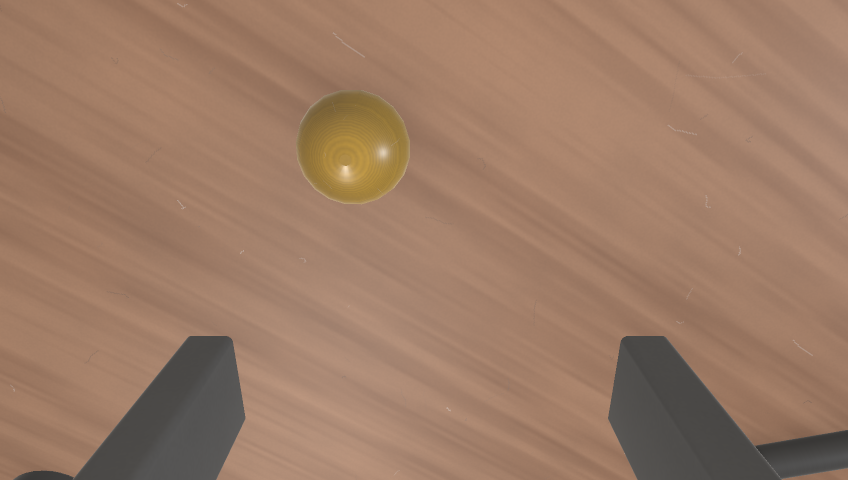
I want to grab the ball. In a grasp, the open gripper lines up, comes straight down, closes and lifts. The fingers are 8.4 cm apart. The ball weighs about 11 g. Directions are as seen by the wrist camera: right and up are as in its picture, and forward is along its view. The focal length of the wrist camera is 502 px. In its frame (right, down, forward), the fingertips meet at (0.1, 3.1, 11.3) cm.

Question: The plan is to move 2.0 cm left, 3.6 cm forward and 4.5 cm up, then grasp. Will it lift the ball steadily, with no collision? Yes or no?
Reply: Yes

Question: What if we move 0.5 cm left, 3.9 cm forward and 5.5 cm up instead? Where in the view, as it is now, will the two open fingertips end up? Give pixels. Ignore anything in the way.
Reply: (270, 162) and (548, 162)

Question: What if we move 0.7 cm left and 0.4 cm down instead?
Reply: (208, 395) and (581, 395)
